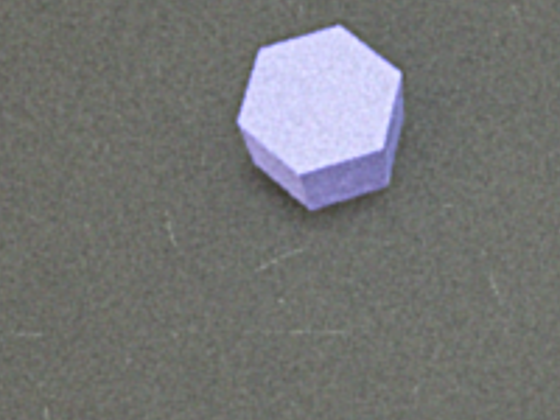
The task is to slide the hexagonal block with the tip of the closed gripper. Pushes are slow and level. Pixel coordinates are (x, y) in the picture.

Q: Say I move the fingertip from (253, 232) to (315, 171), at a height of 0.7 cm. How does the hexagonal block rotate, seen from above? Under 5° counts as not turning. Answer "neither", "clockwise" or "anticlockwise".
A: anticlockwise
